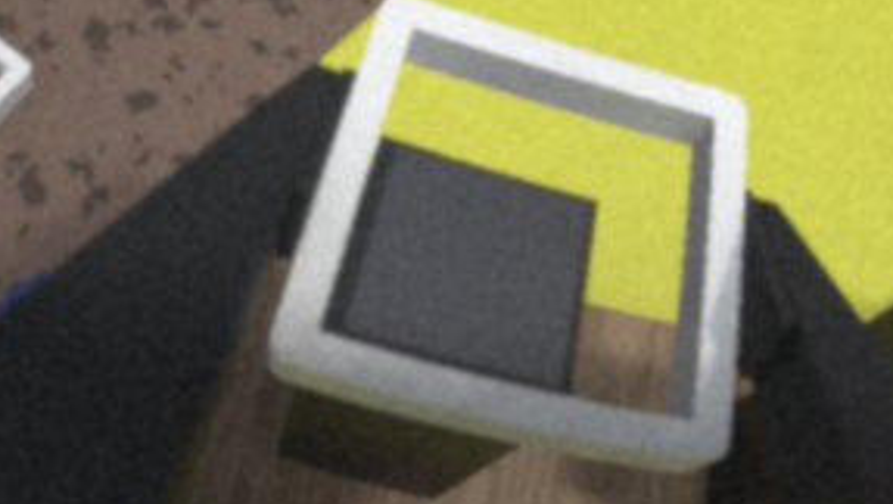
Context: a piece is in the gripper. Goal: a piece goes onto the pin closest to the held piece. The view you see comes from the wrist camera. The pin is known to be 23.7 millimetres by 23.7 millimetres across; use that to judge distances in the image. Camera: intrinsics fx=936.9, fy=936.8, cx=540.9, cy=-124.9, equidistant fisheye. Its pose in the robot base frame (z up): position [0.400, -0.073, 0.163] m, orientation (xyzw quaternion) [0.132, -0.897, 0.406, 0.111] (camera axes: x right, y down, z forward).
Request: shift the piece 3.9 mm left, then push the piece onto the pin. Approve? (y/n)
Yes. It's already straight, so go ahead.
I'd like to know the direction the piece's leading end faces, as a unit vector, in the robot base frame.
[-0.02, -0.03, -1.00]
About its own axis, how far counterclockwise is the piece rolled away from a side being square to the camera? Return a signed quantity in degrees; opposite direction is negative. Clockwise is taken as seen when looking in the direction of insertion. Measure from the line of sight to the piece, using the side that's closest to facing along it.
22
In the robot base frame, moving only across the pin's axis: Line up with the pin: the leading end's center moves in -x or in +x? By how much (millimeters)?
3.7 mm +x
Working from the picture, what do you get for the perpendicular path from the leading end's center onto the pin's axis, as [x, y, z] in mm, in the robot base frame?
[3.7, 2.1, 0.0]
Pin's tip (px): (474, 262)
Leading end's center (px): (523, 243)
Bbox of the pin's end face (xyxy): [344, 145, 586, 385]
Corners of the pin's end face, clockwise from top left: (397, 145), (586, 202), (559, 385), (344, 326)
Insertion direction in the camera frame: [-0.31, 0.70, 0.65]
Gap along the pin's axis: 2.8 mm
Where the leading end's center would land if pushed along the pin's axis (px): (515, 254)
